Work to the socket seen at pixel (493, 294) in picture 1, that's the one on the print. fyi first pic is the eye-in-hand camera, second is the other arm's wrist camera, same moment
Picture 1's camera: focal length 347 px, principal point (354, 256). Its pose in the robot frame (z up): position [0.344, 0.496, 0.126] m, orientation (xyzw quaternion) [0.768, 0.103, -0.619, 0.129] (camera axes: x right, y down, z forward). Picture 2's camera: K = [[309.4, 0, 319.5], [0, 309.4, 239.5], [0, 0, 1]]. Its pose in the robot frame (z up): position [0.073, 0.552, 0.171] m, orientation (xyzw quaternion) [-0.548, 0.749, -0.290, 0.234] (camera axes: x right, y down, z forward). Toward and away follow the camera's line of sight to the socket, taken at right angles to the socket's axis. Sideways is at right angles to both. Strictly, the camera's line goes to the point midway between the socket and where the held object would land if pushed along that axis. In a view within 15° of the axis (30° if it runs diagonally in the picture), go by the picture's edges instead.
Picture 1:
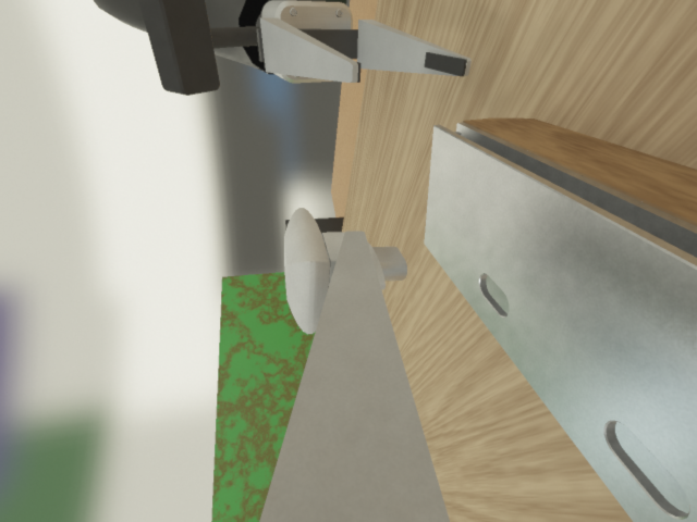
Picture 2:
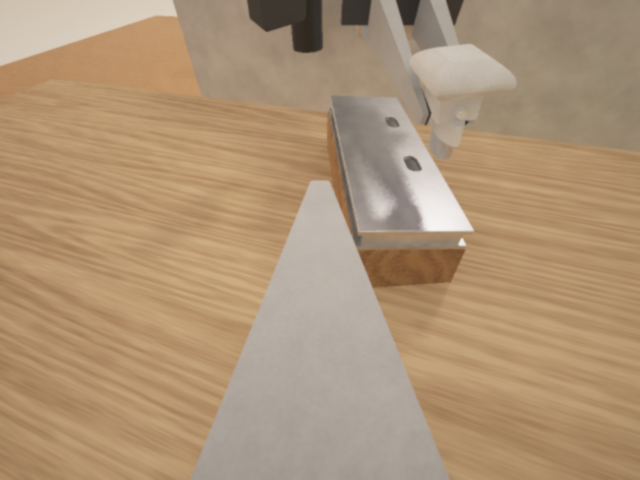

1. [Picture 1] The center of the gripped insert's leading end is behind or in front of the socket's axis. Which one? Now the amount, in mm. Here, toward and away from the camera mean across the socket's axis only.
Behind, 23.7 mm
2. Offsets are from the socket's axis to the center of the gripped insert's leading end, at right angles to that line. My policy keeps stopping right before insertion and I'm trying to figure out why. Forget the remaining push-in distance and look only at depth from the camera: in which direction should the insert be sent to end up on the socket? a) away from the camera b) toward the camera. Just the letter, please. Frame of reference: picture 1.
b
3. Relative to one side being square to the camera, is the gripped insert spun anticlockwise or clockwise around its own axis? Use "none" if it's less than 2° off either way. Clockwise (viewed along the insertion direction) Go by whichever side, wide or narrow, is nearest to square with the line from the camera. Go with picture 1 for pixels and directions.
Clockwise
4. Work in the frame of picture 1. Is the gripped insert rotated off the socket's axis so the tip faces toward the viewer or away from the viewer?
Away
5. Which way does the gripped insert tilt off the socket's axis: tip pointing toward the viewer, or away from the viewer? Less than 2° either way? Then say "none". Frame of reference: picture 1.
Away
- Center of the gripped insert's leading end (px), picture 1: (399, 262)
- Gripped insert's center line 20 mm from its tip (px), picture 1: (356, 264)
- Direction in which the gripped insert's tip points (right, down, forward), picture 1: [0.97, -0.03, 0.23]
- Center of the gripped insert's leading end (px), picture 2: (439, 150)
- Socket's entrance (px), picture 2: (412, 163)
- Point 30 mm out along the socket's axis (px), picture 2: (425, 121)
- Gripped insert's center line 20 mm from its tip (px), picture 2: (447, 116)
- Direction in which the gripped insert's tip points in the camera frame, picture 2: [0.08, 0.69, 0.72]
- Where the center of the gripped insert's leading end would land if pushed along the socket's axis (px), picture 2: (425, 189)
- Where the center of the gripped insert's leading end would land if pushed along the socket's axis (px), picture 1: (457, 253)
